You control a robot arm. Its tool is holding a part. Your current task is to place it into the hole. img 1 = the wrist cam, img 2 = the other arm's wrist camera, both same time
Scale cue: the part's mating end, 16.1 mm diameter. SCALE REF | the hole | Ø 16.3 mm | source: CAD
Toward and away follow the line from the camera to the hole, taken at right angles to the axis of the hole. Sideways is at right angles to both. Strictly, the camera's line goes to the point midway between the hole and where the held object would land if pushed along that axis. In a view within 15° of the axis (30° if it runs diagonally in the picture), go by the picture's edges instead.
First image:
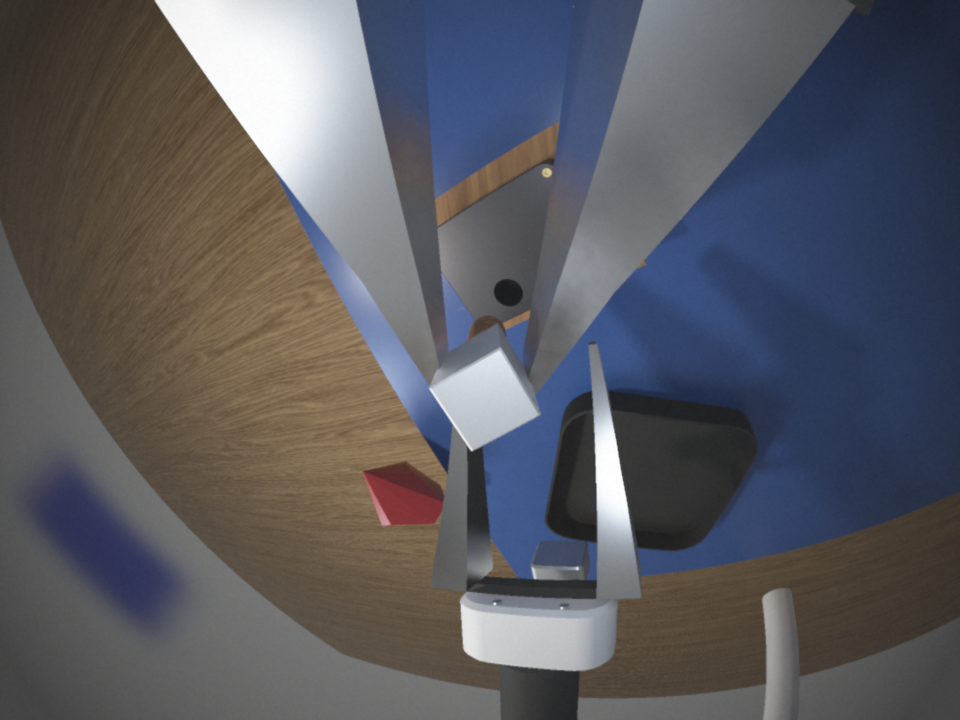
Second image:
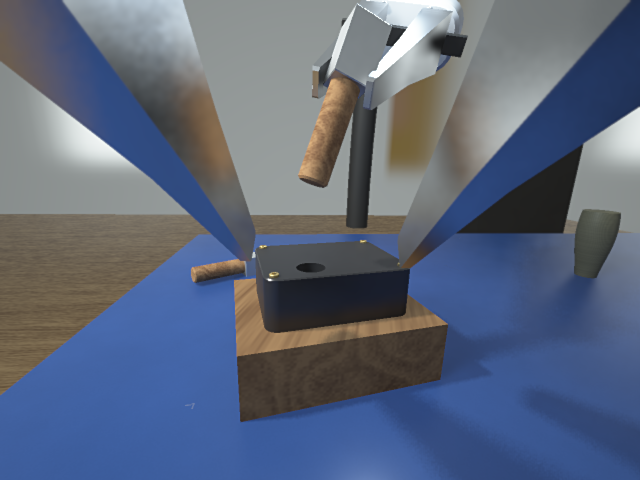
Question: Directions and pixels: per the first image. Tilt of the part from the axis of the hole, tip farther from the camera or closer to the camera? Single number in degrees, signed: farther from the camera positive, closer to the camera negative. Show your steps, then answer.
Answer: Tip at (487, 332)
50 mm back along its center line: (486, 363)
If it were straight, that would be at (452, 401)
The difference has a component of 42.2 px closer to the camera
At about 2.28 px/mm, that's 42.2 / 2.28 = 18.5 mm
Its rear end leans asin(18.5 / 50) = 22° that way, so its tip points farther from the camera
Answer: +22

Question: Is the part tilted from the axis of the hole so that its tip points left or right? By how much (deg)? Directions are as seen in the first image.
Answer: Left, 5°

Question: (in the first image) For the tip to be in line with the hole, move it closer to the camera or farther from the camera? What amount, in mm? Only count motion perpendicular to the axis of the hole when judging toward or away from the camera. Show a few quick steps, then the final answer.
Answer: The first image: tip at (487, 332), hole at (508, 292)
The second image: tip at (312, 182), hole at (310, 267)
Let g be the gap along the axis, d the offset away from the first image's camera, and s the offset to the right in the first image
s ≈ -0.1 mm
In the first image it looks 20.1 mm out along the axis: 0.44 g + 0.9 d = 20.1
In the second image it looks 43.5 mm out along the axis: 0.94 g - 0.25 d - 0.22 s = 43.5
Solving: g = 46.2 mm, d = -0.2 mm
Answer: Farther, 0.2 mm
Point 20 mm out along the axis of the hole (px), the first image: (500, 308)
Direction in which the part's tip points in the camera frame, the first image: [0.02, -0.26, 0.96]
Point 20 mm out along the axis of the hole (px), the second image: (311, 232)
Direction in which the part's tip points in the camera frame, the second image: [-0.33, 0.94, 0.01]
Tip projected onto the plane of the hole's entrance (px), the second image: (310, 267)
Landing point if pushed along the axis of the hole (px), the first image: (508, 292)

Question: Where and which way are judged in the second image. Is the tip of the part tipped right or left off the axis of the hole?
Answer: Left

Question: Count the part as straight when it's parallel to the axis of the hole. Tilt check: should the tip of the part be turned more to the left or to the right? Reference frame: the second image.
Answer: right
